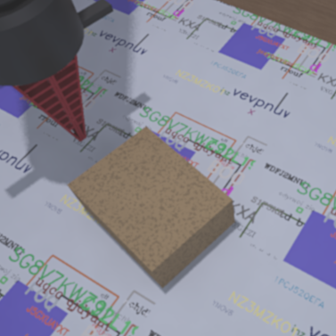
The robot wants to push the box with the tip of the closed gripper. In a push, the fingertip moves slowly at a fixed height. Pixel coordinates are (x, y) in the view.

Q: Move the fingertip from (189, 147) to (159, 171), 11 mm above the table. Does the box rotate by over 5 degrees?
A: Yes.

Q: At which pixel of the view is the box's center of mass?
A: (154, 204)

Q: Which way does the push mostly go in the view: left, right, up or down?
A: left
